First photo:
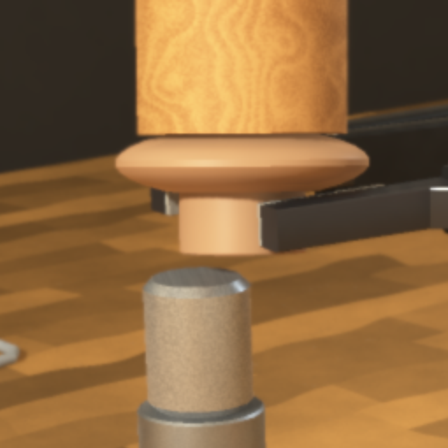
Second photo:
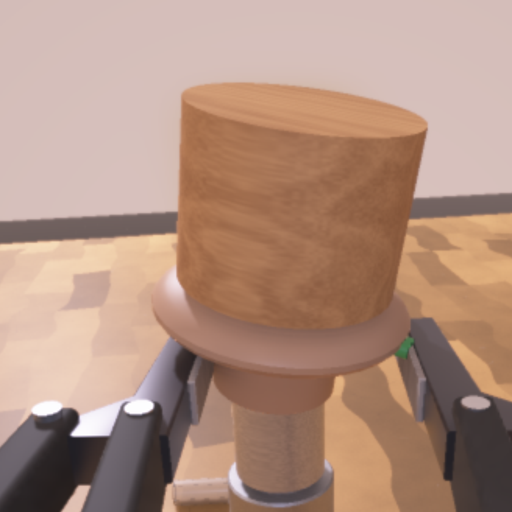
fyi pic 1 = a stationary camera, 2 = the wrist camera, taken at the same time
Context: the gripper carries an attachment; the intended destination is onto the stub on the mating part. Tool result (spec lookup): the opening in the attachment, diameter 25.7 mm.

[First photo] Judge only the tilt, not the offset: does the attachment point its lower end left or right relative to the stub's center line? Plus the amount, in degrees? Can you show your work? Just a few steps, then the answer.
Lower end at (242, 252)
50 mm back along its center line: (241, 24)
If it were straight, that would be at (236, 25)
The difference has a component of 5.6 px right
At about 4.59 px/mm, that's 5.6 / 4.59 = 1.2 mm
Its top leans asin(1.2 / 50) = 1° that way, so its lower end points left
Answer: 1 degree left
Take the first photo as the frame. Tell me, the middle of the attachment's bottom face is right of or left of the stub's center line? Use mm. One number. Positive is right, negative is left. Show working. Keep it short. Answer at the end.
Lower end at (242, 252), stub at (196, 277)
Gap along the axis ≈ 4.1 mm
Pushed straight on, it lands at (243, 270)
Its miss has a component of 47.3 px right
Scale that way ≈ 4.5 px/mm
Offset = 47.3 / 4.5 = 10.5 mm
Answer: +10.5
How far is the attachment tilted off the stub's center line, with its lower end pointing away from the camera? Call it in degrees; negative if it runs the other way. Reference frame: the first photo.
-10
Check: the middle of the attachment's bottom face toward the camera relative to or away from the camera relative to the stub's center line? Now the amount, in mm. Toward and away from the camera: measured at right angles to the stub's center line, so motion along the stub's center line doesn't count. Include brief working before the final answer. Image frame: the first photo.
The first photo: lower end at (242, 252), stub at (196, 277)
The second photo: lower end at (273, 380), stub at (277, 373)
Let g be the gap along the axis, d the offset away from the first photo's camera, and s the offset to the right in the first photo
s ≈ 10.5 mm
In the first photo it looks 5.2 mm out along the axis: 0.97 g + 0.22 d = 5.2
In the second photo it looks -0.9 mm across the axis (right is positive): 0.85 d - 0.52 s = -0.9
Solving: g = 4.1 mm, d = 5.4 mm
Answer: 5.4 mm away
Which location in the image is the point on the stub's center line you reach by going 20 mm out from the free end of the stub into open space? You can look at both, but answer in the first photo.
(193, 187)
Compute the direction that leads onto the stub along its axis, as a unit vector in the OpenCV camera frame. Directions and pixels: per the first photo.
[0.03, 0.96, 0.29]
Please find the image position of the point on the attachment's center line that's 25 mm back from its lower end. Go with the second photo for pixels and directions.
(285, 282)
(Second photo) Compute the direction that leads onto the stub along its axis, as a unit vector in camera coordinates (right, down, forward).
[0.02, 0.91, 0.41]
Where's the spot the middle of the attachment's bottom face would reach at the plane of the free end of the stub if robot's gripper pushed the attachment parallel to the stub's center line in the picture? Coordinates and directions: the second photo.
(274, 395)
